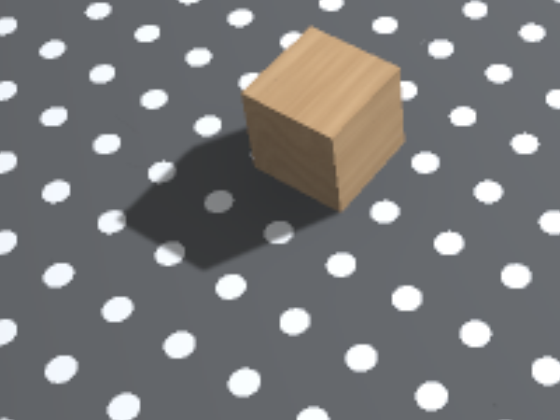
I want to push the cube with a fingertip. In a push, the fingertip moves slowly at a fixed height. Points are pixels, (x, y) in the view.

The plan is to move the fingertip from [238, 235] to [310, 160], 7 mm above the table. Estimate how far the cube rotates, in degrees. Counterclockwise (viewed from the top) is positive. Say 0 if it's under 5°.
0
